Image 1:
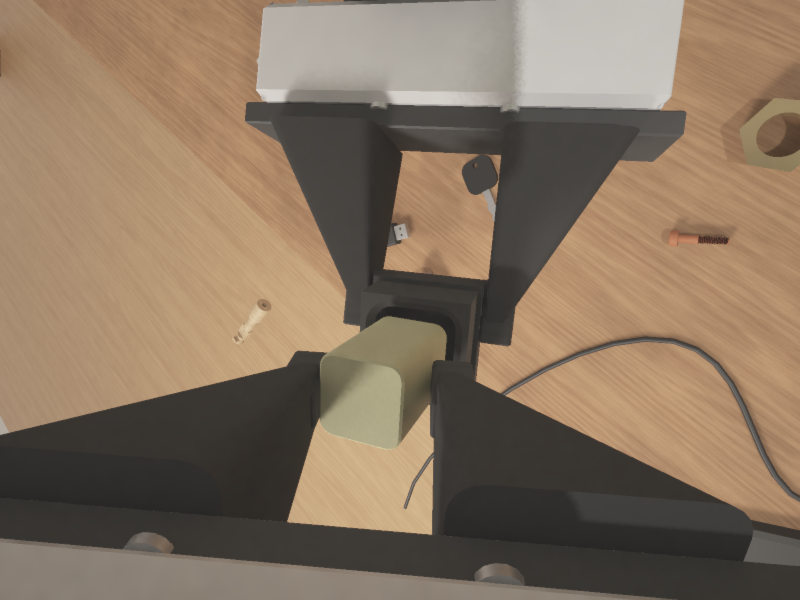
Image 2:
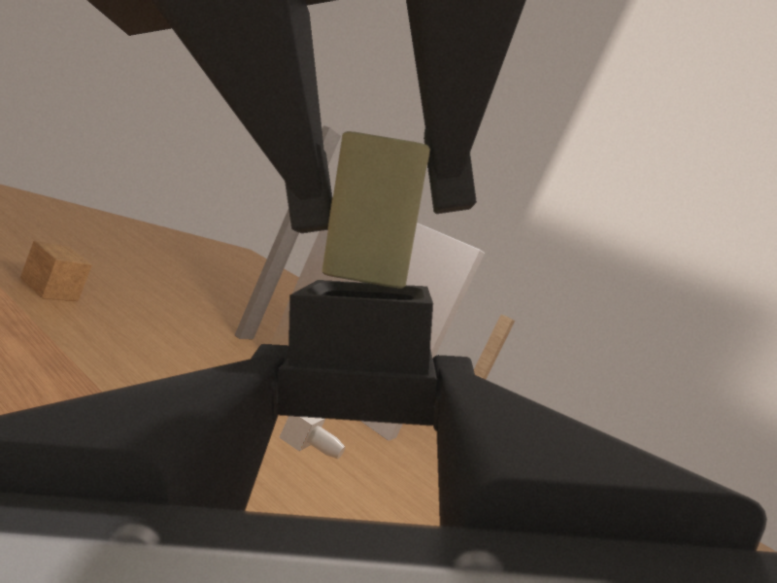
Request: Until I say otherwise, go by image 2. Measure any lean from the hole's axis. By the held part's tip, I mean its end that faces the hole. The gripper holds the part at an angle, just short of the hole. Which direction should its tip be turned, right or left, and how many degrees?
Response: Right, 6 degrees
